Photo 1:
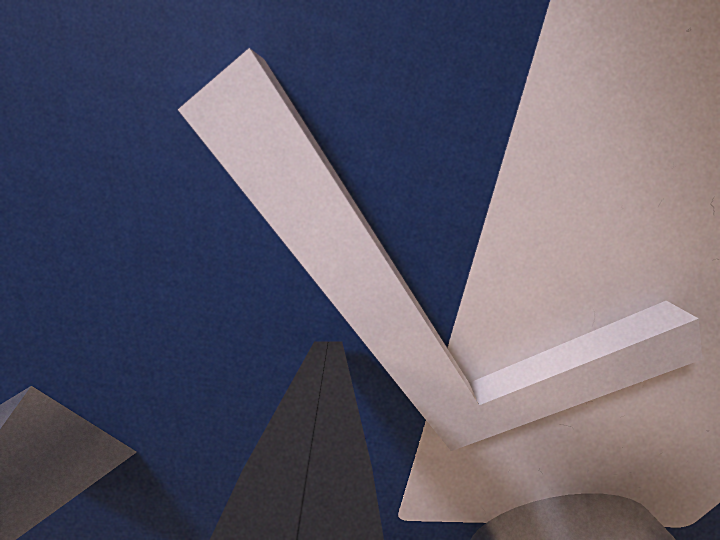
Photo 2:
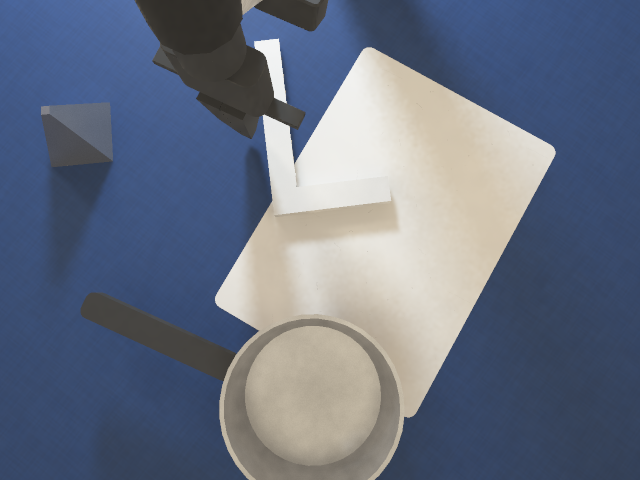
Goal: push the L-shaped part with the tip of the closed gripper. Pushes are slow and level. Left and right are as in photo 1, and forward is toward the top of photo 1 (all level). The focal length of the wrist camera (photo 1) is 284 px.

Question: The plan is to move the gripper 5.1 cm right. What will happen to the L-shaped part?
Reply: It slides along with almost no turn.

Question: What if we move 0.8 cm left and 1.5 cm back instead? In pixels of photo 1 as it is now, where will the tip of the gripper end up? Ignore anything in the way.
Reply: [311, 375]

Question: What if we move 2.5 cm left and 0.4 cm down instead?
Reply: [268, 342]

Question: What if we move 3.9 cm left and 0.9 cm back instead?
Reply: [233, 366]

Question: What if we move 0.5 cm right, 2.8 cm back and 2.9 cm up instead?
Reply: [341, 468]
